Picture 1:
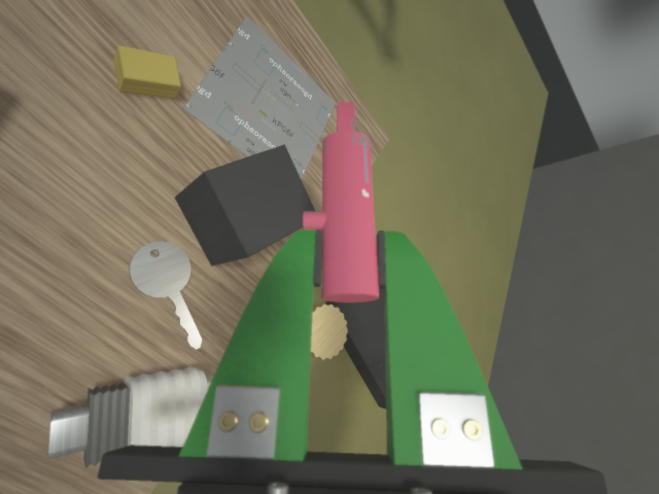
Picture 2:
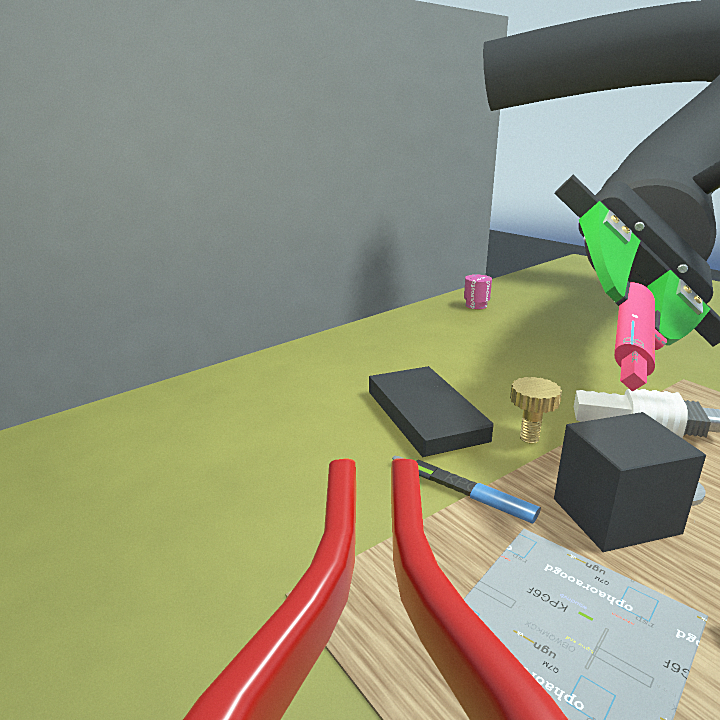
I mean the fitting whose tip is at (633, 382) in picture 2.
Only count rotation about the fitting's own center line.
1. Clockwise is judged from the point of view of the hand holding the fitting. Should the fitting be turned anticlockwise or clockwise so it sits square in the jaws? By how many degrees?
Anticlockwise, 1°
